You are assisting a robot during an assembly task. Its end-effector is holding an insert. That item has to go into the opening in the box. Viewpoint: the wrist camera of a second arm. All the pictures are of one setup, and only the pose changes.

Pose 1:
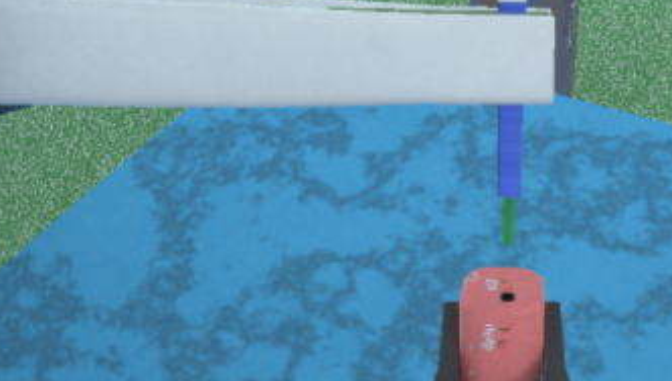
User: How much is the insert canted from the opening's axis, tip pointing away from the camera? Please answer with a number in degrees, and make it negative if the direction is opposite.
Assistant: 0.0
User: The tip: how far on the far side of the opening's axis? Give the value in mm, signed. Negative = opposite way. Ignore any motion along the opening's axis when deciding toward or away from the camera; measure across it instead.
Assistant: 0
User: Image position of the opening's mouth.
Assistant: x=507, y=296

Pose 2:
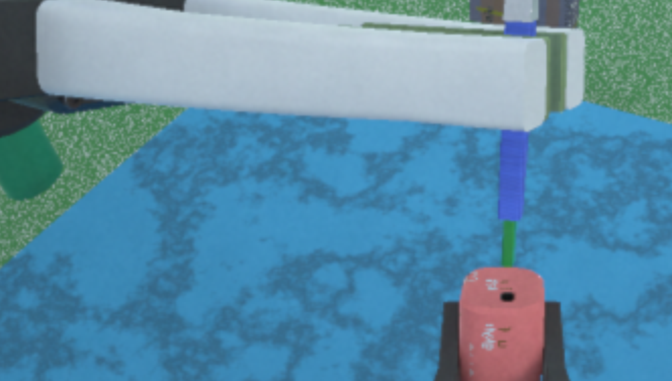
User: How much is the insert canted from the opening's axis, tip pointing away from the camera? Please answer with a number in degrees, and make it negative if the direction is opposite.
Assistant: -0.1
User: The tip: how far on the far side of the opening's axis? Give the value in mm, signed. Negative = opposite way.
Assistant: -4
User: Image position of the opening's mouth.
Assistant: x=507, y=296

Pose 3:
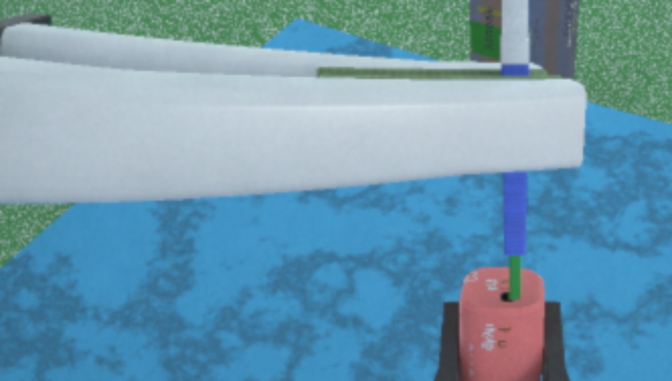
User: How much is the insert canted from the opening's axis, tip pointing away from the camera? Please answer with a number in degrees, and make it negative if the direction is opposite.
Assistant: -2.0
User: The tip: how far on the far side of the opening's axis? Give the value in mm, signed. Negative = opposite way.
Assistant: -1
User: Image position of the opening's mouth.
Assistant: x=507, y=296
